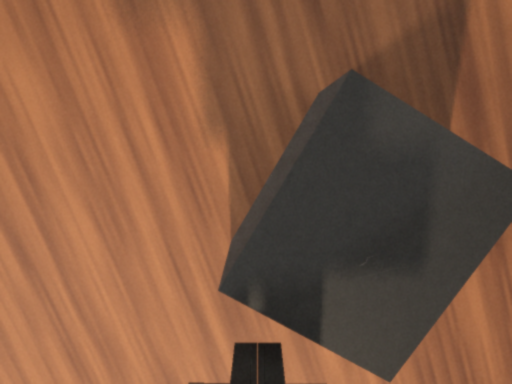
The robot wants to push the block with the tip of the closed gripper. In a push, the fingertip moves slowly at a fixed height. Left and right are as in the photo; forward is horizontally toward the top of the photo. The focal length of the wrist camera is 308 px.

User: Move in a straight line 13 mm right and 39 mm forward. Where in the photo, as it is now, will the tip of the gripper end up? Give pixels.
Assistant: [298, 268]

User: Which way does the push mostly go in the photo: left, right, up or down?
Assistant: up

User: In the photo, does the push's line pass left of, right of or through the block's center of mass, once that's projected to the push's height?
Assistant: Left of it

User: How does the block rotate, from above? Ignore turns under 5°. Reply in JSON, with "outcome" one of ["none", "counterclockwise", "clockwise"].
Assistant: {"outcome": "clockwise"}

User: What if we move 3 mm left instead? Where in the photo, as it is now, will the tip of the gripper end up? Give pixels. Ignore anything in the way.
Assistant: [250, 371]
